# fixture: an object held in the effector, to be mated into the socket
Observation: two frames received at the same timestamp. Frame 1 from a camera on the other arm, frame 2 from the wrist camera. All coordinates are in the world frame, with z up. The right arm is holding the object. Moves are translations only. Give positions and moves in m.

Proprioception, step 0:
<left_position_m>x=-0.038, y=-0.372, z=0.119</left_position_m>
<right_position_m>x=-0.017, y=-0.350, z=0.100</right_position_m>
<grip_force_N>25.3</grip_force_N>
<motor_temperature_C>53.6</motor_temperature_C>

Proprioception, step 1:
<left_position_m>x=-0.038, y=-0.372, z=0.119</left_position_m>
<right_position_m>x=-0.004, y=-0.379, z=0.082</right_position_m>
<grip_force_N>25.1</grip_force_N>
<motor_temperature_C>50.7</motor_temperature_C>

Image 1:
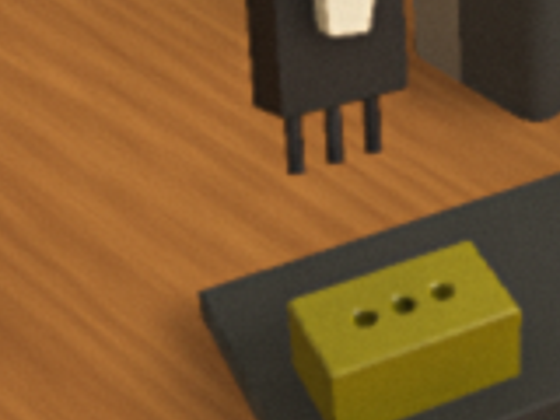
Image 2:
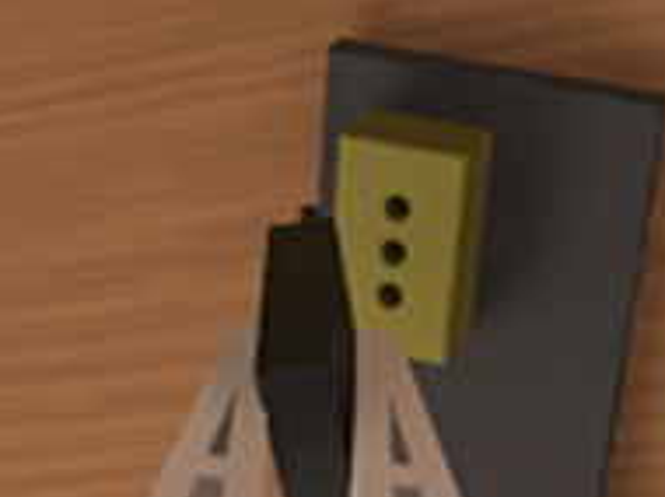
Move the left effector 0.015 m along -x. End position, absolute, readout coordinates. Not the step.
x=-0.053, y=-0.372, z=0.119
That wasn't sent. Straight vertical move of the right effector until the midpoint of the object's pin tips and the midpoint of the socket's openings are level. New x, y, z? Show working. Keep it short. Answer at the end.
Now at x=-0.004, y=-0.379, z=0.082
Move by x=0.000, y=0.000, z=-0.025
x: -0.004 + 0.000 = -0.004
y: -0.379 + 0.000 = -0.379
z: 0.082 - 0.025 = 0.057
So: x=-0.004, y=-0.379, z=0.057
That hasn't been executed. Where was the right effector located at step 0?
x=-0.017, y=-0.350, z=0.100
